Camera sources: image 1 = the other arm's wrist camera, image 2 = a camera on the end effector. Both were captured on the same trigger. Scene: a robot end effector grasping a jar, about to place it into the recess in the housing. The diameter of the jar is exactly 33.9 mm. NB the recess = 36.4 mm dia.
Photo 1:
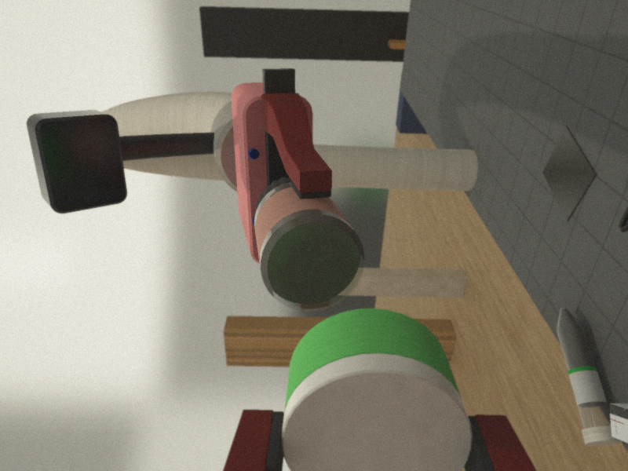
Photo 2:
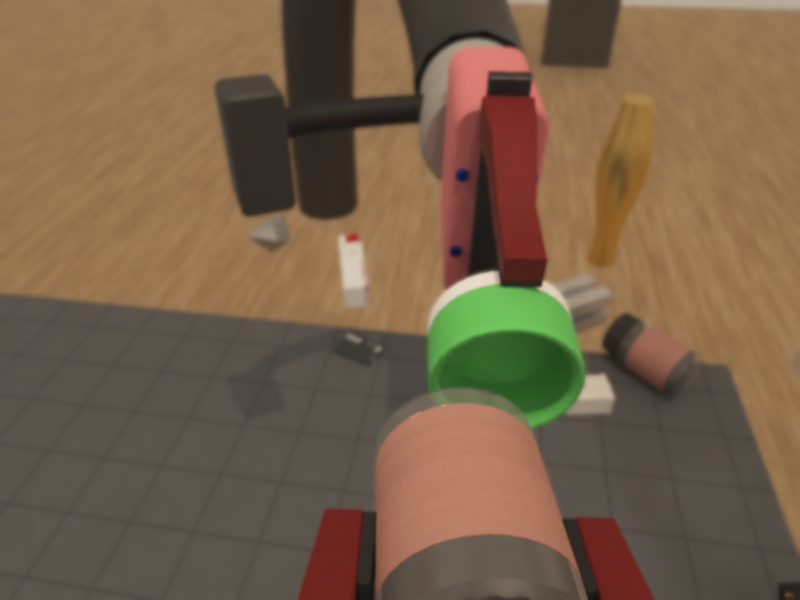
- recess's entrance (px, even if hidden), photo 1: [368, 374]
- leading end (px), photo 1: [314, 266]
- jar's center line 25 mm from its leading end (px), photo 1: [303, 239]
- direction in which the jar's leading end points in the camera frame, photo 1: [0.16, 0.34, -0.93]
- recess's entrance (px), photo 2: [506, 385]
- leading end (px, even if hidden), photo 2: [453, 443]
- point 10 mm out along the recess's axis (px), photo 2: [510, 414]
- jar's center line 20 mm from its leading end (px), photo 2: [465, 517]
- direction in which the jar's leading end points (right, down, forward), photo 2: [-0.03, -0.49, 0.87]
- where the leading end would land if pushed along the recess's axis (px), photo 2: [449, 343]
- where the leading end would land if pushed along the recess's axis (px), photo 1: [311, 322]
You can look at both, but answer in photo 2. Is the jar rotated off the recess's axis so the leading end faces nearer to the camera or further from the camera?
further
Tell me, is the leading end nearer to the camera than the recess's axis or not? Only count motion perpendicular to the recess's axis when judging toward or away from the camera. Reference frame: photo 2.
yes
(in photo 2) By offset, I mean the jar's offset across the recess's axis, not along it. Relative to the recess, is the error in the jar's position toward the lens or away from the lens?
Toward the lens
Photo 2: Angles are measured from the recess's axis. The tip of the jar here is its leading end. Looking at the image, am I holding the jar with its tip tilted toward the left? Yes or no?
Yes
